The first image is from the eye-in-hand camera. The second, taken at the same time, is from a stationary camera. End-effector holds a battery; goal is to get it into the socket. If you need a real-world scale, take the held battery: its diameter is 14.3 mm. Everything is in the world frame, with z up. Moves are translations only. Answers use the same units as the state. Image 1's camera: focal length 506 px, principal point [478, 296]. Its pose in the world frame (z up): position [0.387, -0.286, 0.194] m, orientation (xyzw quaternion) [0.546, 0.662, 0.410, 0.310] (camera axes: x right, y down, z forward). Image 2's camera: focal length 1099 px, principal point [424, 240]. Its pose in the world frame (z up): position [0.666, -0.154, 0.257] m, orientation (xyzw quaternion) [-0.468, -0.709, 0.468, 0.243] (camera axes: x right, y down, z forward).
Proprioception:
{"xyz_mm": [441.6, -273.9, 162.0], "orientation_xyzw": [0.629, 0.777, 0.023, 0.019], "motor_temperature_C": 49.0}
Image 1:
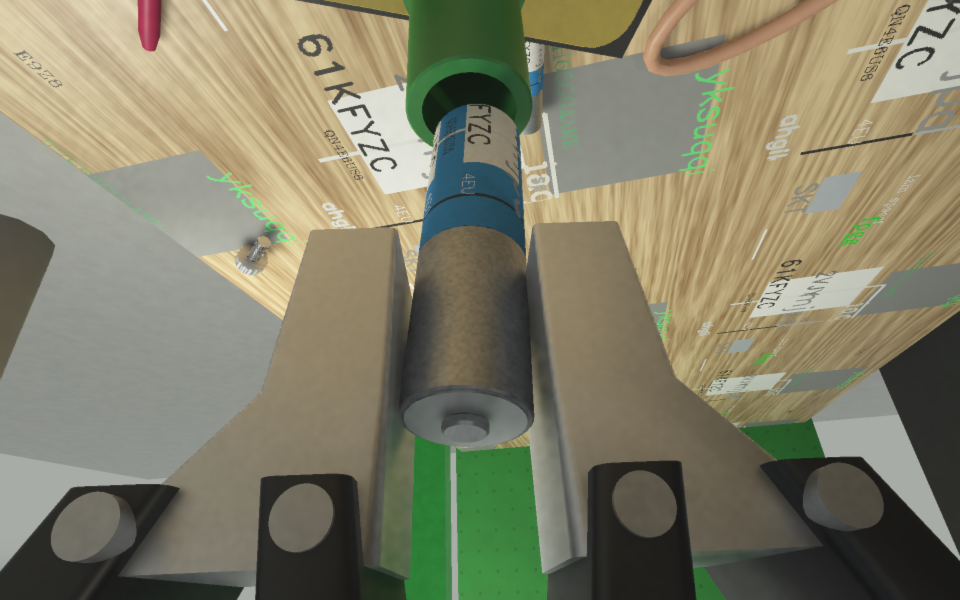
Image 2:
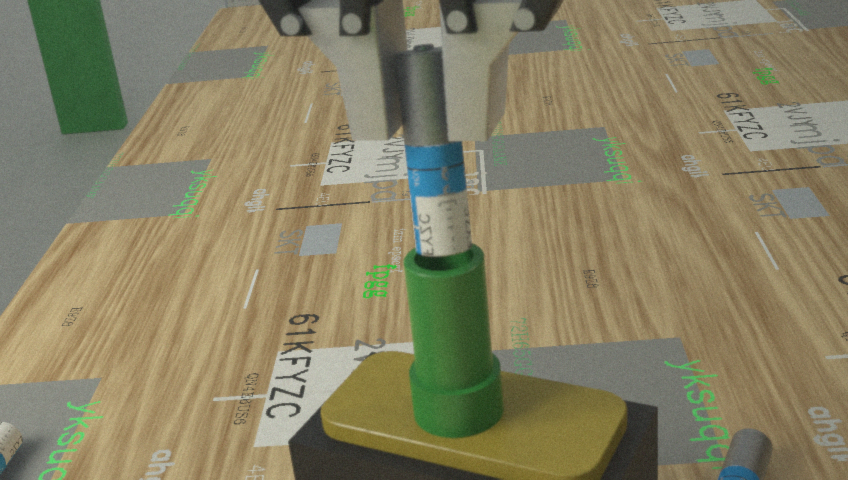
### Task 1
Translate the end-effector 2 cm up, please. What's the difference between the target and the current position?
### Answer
[0.0, 0.0, 20.0]
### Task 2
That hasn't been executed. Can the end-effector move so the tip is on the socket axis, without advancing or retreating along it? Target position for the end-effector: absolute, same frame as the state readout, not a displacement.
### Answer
[439.1, -275.6, 162.0]
